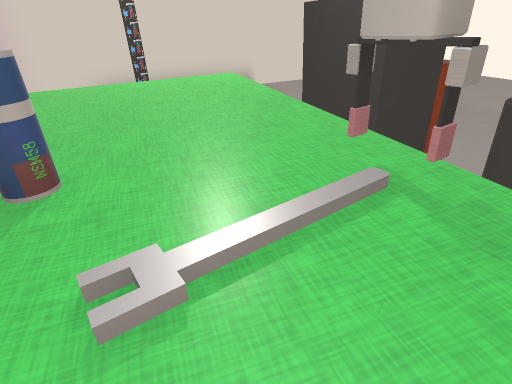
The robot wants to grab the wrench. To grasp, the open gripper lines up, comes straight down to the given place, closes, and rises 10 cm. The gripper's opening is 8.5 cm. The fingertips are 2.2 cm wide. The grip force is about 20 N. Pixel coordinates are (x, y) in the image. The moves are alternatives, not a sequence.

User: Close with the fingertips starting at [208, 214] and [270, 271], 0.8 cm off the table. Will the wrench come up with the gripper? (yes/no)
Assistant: yes

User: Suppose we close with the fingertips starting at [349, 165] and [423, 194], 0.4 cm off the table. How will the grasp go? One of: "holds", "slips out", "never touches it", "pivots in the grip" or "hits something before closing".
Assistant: pivots in the grip

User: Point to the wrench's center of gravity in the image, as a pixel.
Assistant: [259, 230]
